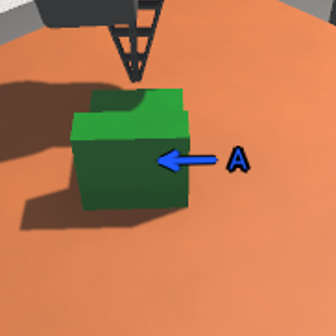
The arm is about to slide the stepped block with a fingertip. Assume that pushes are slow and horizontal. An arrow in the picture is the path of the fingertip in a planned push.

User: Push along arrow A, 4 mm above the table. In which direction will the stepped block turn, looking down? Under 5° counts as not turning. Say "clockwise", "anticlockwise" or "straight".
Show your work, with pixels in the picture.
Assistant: The push goes from [213, 159] to [161, 160].
In the picture, it goes mostly left.
The center of mass is at [135, 146]. Projected to the push's height, it's at [136, 162].
The push's line passes through the center of mass.
Pushing left, through the center of mass, slides it with almost no turn.
Answer: straight
